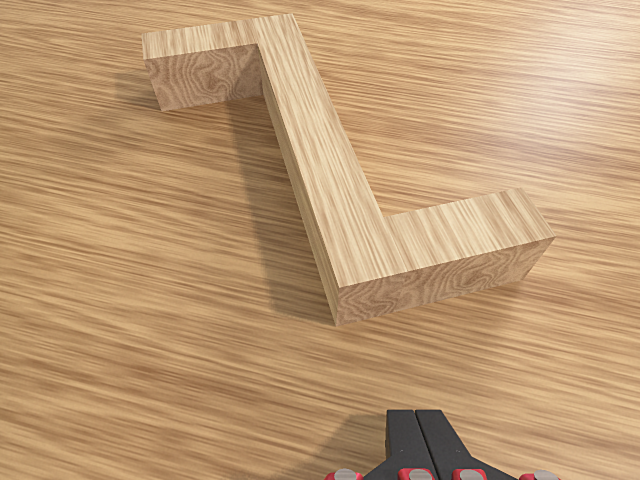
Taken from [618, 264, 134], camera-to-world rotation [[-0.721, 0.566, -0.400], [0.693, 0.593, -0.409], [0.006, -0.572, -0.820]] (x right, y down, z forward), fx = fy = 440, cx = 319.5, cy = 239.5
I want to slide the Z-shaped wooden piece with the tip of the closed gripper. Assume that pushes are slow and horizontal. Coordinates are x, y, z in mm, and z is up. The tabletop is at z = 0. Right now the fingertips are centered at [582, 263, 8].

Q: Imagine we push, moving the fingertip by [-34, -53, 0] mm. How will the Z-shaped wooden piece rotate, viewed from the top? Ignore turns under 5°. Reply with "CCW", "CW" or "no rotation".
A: no rotation
